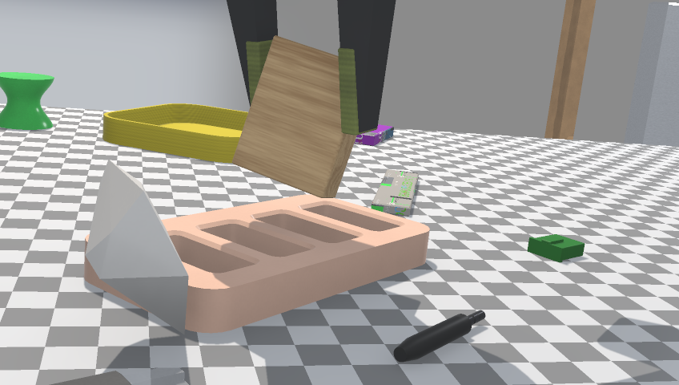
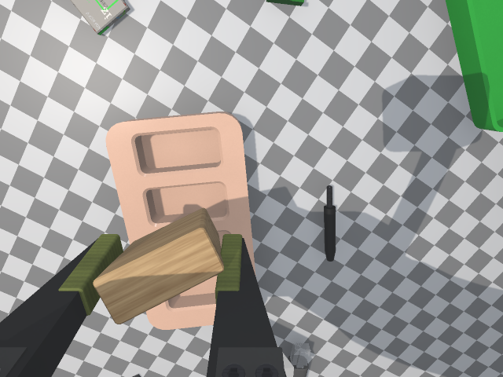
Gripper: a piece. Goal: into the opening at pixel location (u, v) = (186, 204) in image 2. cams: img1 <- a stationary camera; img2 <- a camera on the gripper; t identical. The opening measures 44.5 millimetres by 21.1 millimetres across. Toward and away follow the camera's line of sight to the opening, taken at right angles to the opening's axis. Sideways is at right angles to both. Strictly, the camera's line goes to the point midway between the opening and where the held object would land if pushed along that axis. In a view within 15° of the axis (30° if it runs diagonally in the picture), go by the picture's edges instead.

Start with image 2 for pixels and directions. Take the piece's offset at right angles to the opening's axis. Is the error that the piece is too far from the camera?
Yes

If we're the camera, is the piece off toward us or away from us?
away from us

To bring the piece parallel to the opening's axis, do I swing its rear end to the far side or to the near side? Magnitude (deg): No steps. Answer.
far side, 15 degrees

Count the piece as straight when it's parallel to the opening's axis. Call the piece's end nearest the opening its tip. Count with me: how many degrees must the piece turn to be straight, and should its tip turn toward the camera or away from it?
15 degrees, toward the camera.

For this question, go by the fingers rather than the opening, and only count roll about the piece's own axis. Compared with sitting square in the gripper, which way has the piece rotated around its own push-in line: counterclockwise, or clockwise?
It has rotated counterclockwise, by 25 degrees.

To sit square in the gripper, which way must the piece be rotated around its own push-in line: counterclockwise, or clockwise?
It must be rotated clockwise, by 25 degrees.

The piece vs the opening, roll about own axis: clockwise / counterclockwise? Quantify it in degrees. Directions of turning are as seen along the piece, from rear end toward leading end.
counterclockwise, 19 degrees

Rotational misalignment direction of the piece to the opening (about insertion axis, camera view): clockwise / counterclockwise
counterclockwise
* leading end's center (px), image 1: (283, 180)
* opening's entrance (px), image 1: (305, 225)
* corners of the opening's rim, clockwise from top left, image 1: (250, 216), (283, 209), (363, 234), (330, 242)
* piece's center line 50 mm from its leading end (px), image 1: (323, 62)
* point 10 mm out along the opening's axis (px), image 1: (308, 202)
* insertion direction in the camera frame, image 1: [-0.10, 0.97, 0.22]
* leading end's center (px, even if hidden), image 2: (176, 239)
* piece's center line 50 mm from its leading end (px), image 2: (162, 272)
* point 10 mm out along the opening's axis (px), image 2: (184, 211)
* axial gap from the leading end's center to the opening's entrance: 19.5 mm
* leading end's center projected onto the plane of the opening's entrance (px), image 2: (182, 223)
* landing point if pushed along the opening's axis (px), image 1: (279, 227)

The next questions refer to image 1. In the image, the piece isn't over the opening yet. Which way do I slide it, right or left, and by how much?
Right, 10.8 mm

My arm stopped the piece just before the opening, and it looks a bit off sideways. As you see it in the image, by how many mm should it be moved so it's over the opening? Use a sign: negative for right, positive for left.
-10.8 mm
